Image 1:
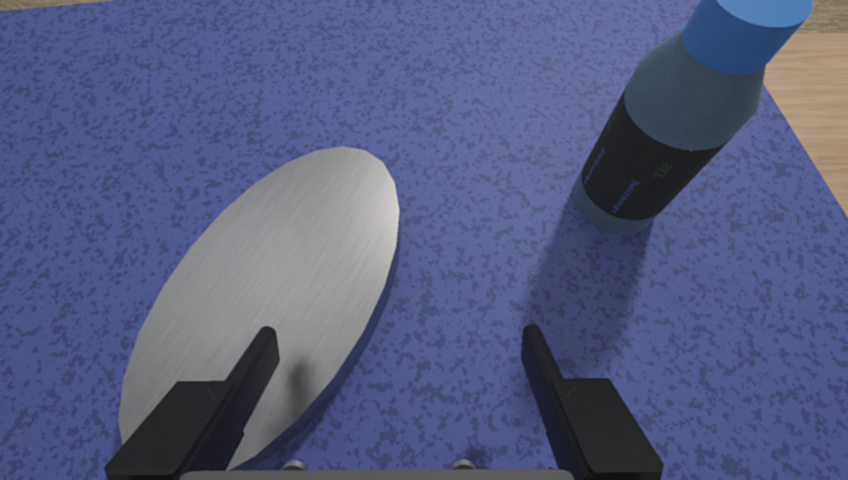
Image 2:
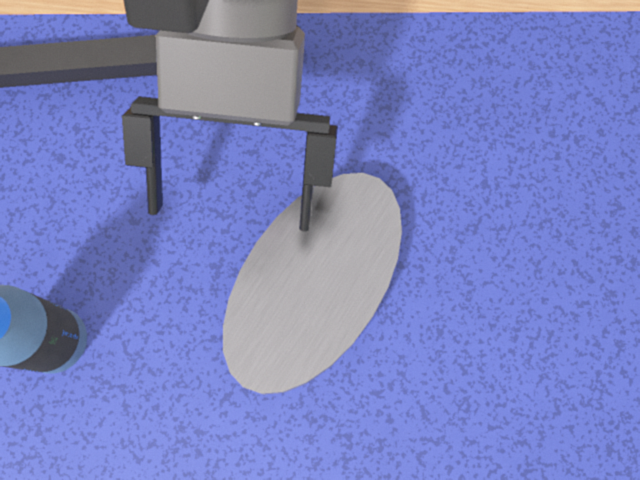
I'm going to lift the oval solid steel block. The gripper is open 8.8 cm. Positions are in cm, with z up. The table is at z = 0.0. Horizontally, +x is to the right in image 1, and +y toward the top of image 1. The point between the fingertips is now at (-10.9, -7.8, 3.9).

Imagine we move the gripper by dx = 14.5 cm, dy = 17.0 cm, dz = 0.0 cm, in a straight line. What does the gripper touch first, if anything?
The bottle

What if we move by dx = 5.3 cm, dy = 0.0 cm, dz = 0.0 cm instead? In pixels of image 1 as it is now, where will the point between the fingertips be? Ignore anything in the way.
(545, 344)

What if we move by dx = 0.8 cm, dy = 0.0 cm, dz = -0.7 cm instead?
(422, 348)

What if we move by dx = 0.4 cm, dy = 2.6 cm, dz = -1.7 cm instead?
(412, 292)

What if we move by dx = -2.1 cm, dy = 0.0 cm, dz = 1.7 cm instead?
(333, 333)

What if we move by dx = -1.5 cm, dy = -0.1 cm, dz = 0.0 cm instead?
(357, 347)

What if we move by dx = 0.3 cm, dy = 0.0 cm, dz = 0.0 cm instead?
(407, 344)
